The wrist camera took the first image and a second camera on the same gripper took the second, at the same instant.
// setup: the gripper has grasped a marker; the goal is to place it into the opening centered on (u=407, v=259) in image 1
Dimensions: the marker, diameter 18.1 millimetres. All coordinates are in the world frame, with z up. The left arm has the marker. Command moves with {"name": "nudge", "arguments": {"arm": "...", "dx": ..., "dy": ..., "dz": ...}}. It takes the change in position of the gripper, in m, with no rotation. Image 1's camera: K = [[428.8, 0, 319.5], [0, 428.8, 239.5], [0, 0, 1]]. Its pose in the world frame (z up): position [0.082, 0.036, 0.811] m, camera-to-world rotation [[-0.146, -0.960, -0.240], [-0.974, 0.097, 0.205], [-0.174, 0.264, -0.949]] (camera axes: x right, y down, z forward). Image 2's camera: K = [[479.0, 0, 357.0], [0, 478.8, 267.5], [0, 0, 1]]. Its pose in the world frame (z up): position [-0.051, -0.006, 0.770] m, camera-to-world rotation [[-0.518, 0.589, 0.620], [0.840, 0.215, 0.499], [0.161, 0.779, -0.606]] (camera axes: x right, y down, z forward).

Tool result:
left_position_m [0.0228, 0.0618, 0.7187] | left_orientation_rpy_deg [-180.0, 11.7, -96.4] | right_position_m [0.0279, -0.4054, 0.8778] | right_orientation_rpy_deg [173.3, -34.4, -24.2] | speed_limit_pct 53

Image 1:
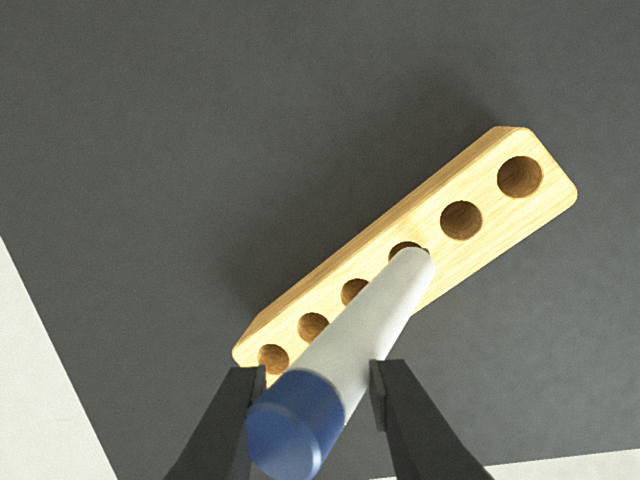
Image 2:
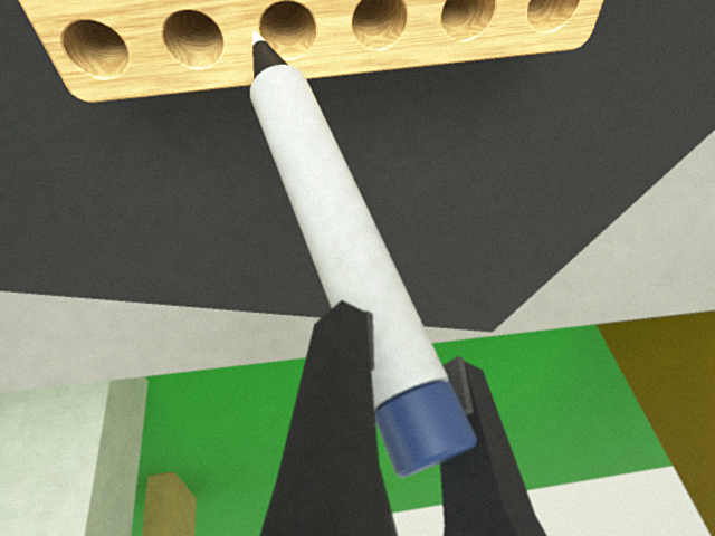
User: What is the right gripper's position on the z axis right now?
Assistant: 0.8778
